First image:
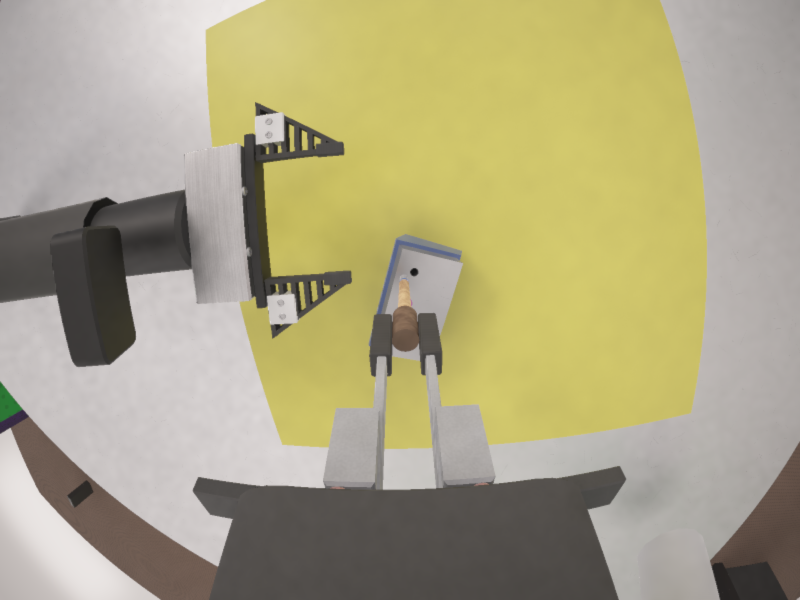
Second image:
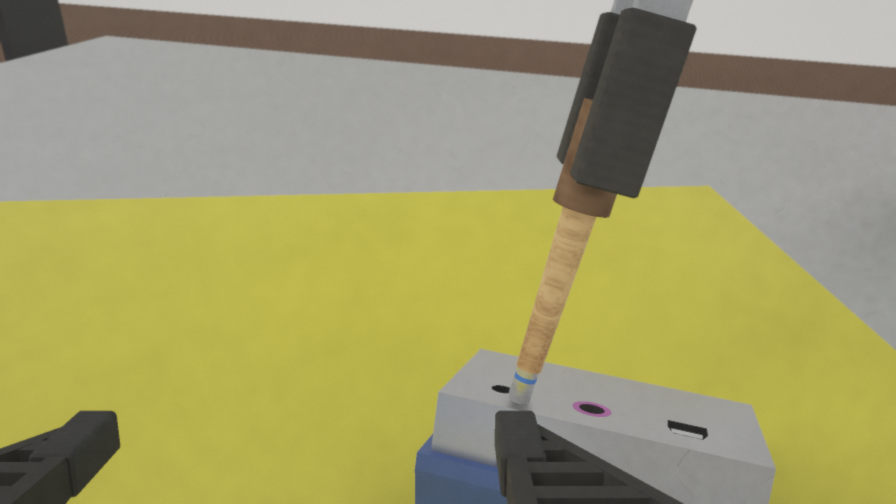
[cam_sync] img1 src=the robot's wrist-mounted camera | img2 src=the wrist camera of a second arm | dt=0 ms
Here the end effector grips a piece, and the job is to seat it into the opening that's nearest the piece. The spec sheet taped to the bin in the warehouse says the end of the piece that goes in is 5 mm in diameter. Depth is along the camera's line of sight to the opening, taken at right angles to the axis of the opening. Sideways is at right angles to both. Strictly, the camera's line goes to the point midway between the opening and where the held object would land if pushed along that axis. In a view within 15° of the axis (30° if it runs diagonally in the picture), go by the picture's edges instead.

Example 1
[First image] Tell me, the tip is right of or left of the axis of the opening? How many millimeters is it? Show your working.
Tip at (403, 278), opening at (414, 272)
Gap along the axis ≈ 0.6 mm
Pushed straight in, it lands at (403, 277)
Its miss has a component of 12.0 px left
Scale that way ≈ 1.67 px/mm
Offset = 12.0 / 1.67 = 7.2 mm
Answer: 7.2 mm left

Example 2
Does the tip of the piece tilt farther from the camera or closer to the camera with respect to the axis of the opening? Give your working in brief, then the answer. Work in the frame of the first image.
Tip at (403, 278)
50 mm back along its center line: (405, 321)
If it were straight, that would be at (419, 307)
The difference has a component of 5.3 px farther from the camera
At about 1.93 px/mm, that's 5.3 / 1.93 = 2.7 mm
Its tail end leans asin(2.7 / 50) = 3° that way, so its tip points closer to the camera
Answer: closer

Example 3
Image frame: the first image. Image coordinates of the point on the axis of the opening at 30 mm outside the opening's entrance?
(424, 287)

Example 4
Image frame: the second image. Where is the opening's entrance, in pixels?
(502, 389)

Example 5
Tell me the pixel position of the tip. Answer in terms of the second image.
(518, 398)

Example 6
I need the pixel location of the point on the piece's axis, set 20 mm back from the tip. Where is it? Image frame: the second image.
(544, 318)

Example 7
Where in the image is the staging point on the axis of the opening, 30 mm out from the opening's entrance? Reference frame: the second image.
(520, 263)

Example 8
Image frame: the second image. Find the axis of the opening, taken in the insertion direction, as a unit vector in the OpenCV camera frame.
[-0.12, 0.98, 0.16]

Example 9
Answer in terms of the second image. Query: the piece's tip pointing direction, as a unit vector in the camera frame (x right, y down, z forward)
[-0.25, 0.92, 0.29]

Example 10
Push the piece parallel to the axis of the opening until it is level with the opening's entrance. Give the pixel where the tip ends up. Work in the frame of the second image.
(518, 401)

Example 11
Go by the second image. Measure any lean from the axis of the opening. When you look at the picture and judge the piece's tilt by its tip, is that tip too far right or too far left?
The tip is too far left.

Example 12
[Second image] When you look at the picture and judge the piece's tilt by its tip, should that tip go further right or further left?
The tip should go further right.
